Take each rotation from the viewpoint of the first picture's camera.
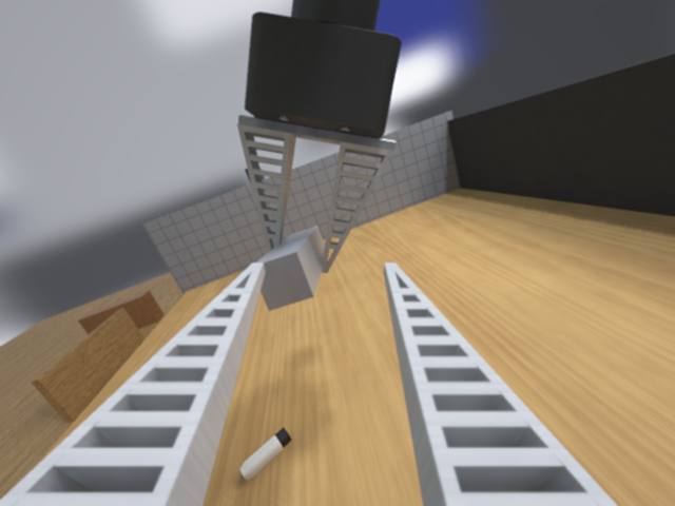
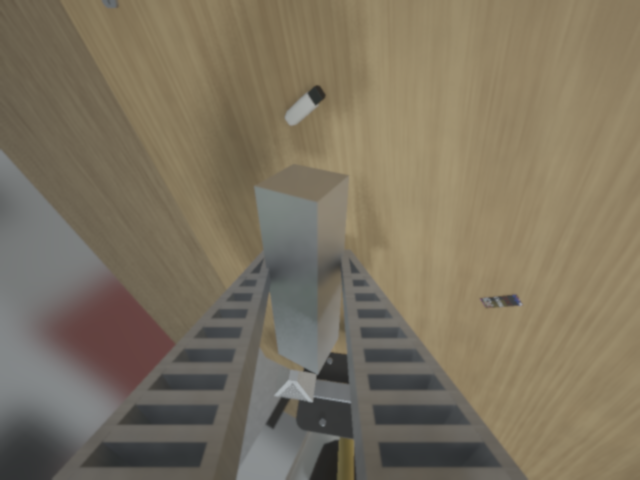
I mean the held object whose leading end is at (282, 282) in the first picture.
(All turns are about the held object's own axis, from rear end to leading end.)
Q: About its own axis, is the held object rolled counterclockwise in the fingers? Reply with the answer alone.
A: yes
